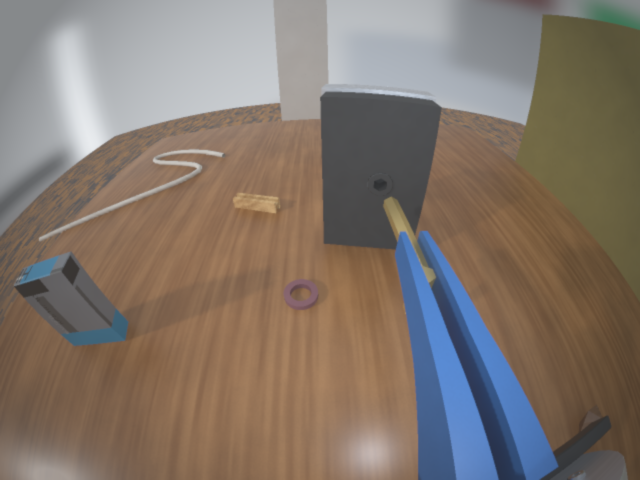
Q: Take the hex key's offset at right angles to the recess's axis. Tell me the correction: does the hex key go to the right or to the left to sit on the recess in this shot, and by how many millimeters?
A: To the left, 4.4 millimeters

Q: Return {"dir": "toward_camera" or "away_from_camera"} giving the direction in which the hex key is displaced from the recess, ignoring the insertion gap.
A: {"dir": "away_from_camera"}

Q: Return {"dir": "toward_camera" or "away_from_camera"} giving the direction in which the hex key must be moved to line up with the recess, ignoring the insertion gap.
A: {"dir": "toward_camera"}

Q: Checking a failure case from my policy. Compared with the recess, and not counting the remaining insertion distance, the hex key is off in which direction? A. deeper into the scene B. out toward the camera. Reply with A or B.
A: A

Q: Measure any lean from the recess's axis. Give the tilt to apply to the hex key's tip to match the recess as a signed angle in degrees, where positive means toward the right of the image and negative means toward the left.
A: +10°

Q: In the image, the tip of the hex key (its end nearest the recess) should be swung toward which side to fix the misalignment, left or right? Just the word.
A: right
